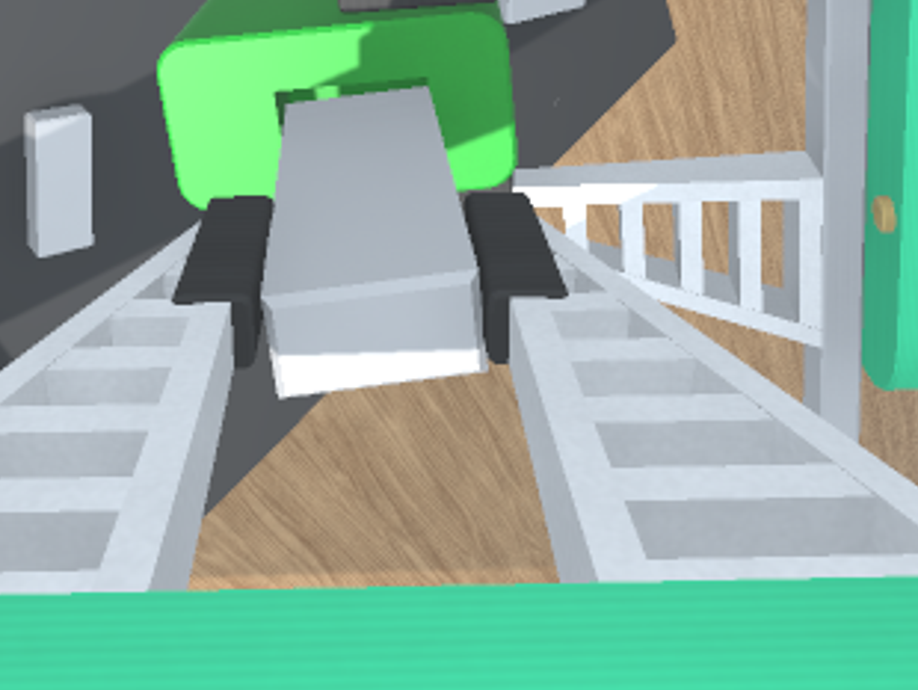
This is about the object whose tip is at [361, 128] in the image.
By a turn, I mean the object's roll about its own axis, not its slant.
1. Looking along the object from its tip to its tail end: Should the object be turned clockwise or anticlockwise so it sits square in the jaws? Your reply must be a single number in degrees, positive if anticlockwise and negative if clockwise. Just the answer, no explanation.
6
